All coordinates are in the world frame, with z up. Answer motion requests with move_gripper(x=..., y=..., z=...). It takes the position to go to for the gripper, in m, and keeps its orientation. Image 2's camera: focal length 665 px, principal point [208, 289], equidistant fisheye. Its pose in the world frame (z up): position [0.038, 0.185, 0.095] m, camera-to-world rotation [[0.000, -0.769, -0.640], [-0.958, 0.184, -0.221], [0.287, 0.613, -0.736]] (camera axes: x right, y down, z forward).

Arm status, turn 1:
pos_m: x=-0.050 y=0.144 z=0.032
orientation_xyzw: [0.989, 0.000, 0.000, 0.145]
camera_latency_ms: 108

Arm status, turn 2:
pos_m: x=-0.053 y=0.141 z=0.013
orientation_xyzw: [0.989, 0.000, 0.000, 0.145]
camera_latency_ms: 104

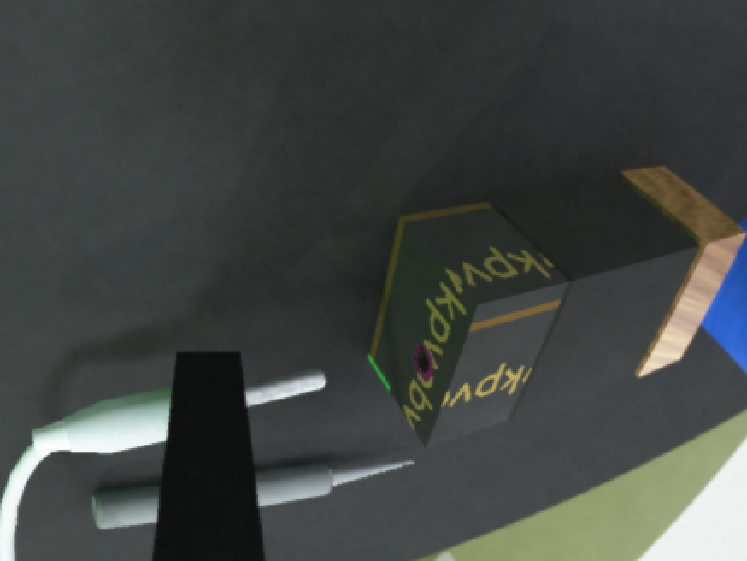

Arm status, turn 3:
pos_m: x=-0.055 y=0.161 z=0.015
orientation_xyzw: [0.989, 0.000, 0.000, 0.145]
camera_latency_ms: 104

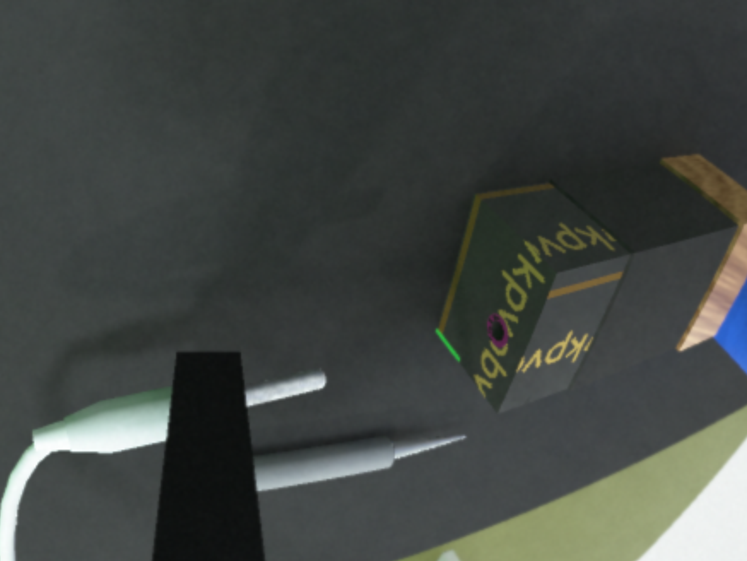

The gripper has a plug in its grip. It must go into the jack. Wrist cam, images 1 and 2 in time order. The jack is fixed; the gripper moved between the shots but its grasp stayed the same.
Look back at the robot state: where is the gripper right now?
x=-0.055 y=0.161 z=0.015
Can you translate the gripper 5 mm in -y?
move_gripper(x=-0.055, y=0.156, z=0.015)
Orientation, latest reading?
[0.989, 0.000, 0.000, 0.145]
